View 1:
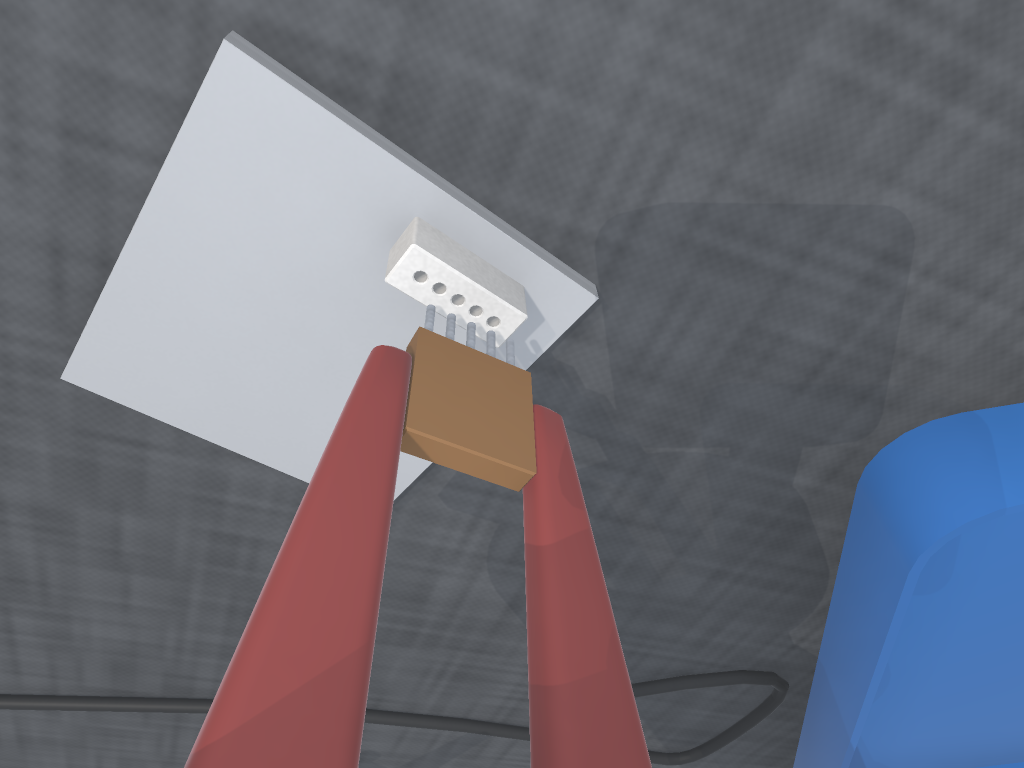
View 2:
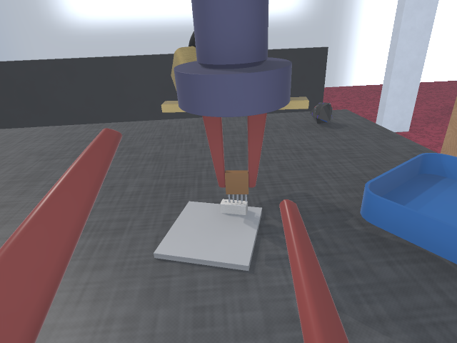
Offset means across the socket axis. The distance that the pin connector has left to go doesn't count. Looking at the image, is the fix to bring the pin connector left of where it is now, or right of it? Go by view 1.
The fix is to bring it left.

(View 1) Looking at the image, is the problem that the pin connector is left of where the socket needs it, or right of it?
It's right of it.

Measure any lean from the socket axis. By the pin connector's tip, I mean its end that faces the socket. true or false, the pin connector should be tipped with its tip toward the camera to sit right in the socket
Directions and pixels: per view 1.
false

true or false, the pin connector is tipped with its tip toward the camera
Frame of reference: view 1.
true

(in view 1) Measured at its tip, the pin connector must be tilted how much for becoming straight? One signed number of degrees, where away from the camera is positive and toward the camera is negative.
+3°

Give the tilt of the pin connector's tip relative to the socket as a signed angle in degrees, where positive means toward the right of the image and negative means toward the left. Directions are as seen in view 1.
+2°

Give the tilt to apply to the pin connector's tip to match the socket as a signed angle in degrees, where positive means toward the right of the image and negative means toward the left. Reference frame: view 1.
-2°

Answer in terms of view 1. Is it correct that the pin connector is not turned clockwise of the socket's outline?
Yes

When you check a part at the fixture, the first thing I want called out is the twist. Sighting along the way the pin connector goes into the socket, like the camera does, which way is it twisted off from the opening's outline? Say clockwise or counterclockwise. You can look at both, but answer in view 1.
counterclockwise

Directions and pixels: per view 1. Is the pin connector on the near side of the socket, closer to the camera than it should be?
No

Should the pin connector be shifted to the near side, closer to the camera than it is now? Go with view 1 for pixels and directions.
Yes

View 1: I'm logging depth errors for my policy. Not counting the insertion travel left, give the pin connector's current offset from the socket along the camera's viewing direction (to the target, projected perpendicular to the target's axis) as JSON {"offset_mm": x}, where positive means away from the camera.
{"offset_mm": 3.2}
